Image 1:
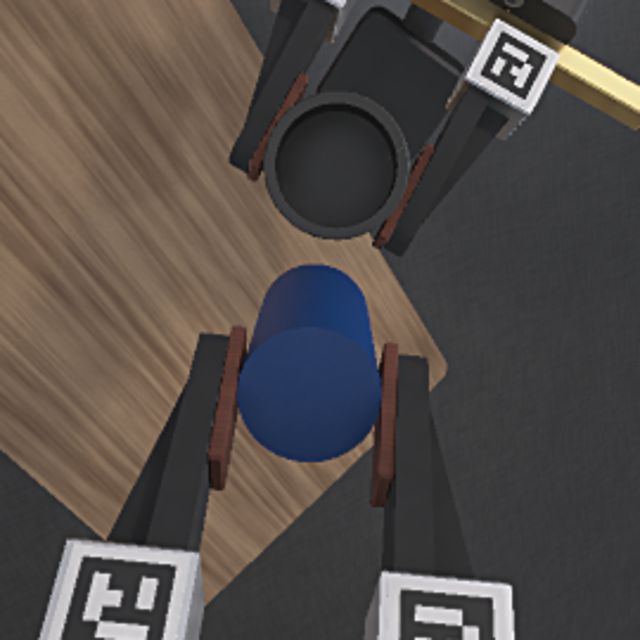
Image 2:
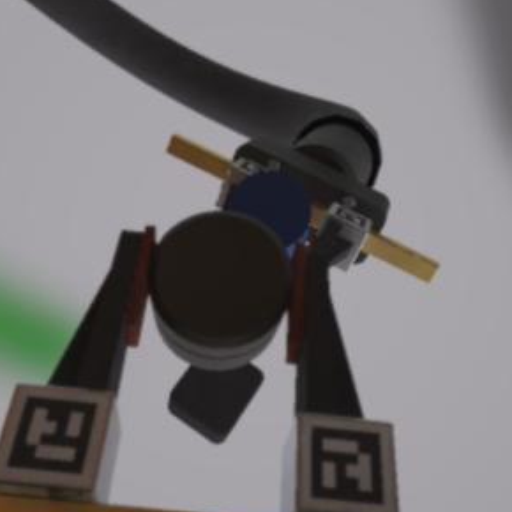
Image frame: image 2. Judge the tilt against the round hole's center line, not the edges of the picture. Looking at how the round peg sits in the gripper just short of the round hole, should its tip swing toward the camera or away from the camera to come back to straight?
Its tip should swing 9° away from the camera.
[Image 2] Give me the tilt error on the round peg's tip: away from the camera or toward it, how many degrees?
Toward the camera, 9°
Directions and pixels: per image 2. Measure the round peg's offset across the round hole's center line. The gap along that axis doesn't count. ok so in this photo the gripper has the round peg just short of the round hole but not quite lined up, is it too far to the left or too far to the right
too far to the right
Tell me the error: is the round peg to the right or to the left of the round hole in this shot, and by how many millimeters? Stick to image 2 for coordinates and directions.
To the right, 8.0 millimeters
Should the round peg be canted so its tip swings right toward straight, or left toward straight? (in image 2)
Right
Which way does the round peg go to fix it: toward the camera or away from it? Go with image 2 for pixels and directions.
Toward the camera, 30.4 mm.
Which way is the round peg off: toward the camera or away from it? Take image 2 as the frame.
Away from the camera, 30.4 mm.
